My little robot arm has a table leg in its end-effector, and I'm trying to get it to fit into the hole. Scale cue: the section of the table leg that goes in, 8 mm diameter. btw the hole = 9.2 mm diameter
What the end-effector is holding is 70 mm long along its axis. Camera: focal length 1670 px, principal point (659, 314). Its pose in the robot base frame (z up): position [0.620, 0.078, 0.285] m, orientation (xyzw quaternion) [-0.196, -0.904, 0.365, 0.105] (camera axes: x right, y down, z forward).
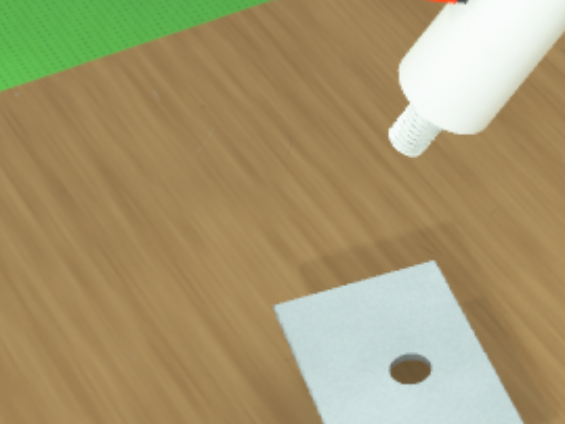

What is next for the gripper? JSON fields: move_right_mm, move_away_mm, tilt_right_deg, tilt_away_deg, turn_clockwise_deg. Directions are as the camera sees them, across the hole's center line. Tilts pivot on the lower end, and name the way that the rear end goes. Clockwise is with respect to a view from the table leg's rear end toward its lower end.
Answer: {"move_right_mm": -2.9, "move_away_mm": -7.1, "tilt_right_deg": -32, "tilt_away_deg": 9, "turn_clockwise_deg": 0}
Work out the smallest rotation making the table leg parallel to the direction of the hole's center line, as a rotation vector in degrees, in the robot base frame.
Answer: [17, 28, 0]
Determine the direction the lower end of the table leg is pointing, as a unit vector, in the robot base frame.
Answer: [0.47, -0.28, -0.84]
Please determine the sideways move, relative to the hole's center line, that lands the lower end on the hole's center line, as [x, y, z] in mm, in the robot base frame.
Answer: [4.8, 6.0, 0.0]
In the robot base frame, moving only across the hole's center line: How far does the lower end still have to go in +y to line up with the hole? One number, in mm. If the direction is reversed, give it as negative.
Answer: 6.0
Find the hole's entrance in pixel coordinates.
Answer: (410, 368)
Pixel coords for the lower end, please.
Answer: (405, 141)
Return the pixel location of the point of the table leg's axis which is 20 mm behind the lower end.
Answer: (457, 77)
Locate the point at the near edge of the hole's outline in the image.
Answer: (411, 384)
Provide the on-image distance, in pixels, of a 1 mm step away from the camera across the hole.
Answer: 3.4
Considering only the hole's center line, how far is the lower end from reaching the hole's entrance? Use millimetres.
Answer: 57.9 mm
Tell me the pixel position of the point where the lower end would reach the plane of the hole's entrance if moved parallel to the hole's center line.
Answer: (421, 344)
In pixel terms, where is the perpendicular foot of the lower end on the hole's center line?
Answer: (392, 165)
